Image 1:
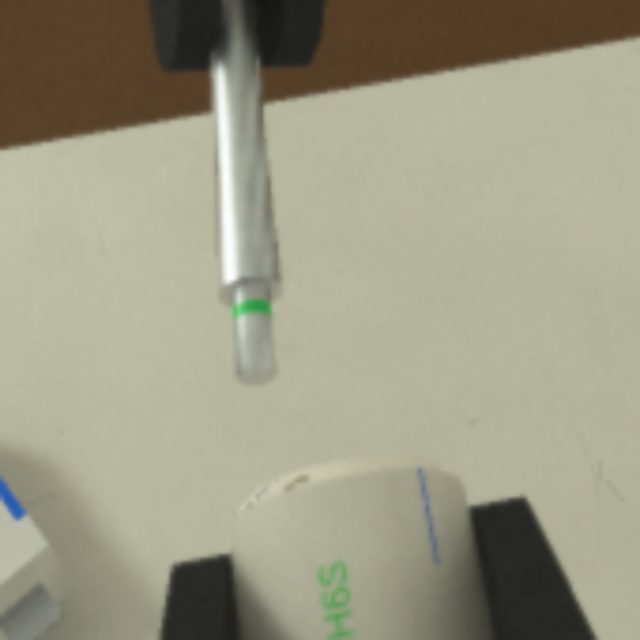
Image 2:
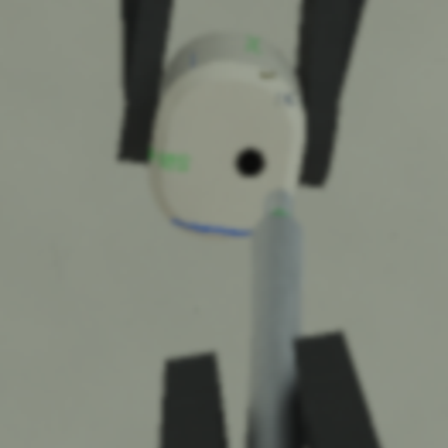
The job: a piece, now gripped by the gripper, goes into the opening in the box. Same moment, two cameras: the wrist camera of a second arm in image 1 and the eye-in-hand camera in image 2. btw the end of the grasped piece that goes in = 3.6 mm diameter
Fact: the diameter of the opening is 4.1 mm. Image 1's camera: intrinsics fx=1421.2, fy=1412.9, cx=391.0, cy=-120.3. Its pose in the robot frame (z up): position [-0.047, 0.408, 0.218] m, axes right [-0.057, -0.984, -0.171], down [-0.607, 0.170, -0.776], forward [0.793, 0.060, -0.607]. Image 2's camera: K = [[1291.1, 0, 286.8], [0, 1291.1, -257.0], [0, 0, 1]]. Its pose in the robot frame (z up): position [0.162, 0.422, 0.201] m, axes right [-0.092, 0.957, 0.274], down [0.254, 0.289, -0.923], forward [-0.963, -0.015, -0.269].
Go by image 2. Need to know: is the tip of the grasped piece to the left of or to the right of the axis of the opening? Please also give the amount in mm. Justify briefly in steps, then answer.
Tip at [279, 202], opening at [250, 163]
Gap along the axis ≈ 11.8 mm
Pushed straight in, it lands at [274, 164]
Its miss has a component of 24.2 px right
Scale that way ≈ 7.74 px/mm
Offset = 24.2 / 7.74 = 3.1 mm
Final answer: right, 3.1 mm
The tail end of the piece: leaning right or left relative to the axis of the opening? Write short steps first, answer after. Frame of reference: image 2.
Tip at [279, 202]
30 mm back along its center line: [276, 353]
If it were straight, that would be at [293, 328]
The difference has a component of 19.5 px left
At about 10.3 px/mm, that's 19.5 / 10.3 = 1.9 mm
Its tail end leans asin(1.9 / 30) = 4° that way, so its tip points right
Final answer: left
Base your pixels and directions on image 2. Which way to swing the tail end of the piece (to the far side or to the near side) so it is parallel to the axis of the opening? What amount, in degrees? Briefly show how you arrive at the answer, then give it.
If it were straight, the piece would be seen about 23° from end-on
It's seen about 27° from end-on
Its tail end leans 27 - 23 = 4° to the far side, so its tip points to the near side
Final answer: near side, 4°
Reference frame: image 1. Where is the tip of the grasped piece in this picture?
[256, 377]
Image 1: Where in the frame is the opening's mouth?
[310, 507]
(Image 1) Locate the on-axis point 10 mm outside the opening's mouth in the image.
[294, 391]
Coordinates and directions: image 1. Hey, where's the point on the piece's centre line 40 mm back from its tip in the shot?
[232, 32]
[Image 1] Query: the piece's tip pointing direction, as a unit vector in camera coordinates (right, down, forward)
[0.13, 0.70, -0.70]
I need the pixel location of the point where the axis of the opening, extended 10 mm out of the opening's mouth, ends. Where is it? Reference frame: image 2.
[252, 194]
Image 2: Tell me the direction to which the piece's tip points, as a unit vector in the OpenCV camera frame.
[0.00, -0.14, 0.99]
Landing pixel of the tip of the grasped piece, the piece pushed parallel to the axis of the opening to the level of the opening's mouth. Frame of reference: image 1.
[272, 513]
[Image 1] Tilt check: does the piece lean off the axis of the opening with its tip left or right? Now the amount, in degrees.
left, 3°
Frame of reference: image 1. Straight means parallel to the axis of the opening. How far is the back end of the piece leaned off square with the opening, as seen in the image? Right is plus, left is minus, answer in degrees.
3°
